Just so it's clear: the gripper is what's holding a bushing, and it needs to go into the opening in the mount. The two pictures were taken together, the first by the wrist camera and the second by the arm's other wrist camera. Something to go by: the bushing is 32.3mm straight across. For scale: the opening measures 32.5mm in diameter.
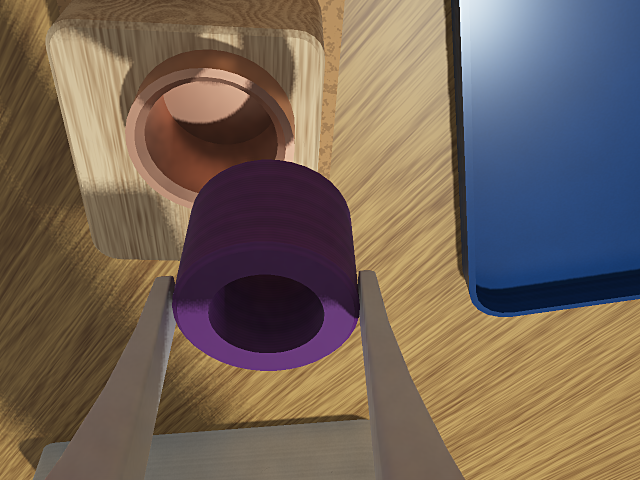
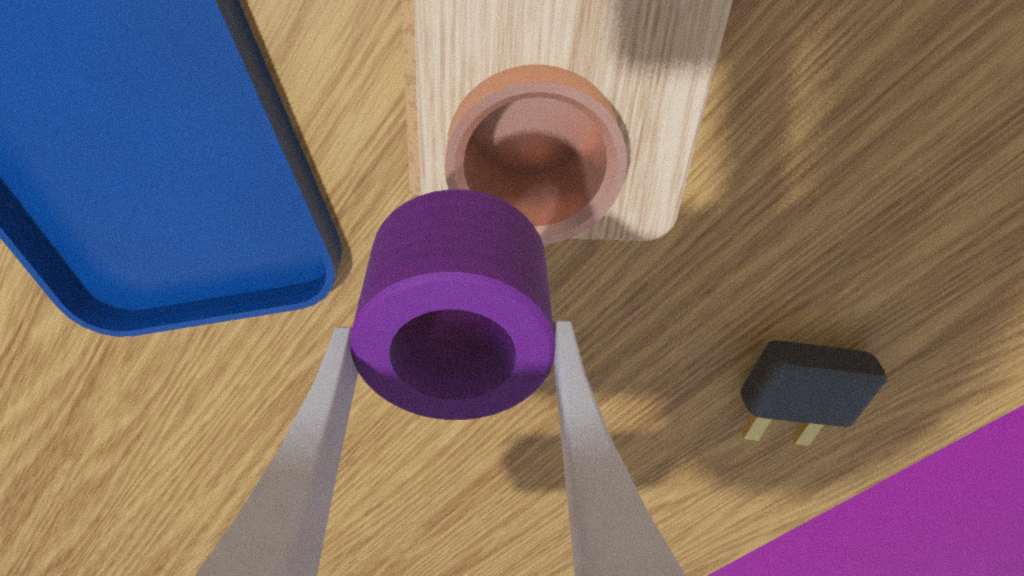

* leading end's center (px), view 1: [271, 227]
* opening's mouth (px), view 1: [210, 146]
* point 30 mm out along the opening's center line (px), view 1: [195, 224]
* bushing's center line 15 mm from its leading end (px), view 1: [268, 279]
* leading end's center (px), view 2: [459, 265]
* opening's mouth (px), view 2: [535, 170]
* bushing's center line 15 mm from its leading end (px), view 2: [455, 318]
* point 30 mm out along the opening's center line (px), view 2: [544, 248]
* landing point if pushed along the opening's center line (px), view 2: [464, 177]
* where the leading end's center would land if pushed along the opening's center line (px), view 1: [276, 140]
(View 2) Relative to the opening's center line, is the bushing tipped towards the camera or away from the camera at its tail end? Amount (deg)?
0 degrees
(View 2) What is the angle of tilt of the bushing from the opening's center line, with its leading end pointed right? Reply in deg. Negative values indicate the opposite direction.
0
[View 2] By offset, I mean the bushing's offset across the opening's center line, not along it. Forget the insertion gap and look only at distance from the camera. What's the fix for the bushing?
Move it toward the camera.
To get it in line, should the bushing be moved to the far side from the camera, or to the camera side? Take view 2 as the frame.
To the camera side, 1.3 mm.
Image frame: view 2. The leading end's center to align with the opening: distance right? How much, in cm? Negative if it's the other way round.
+1.59
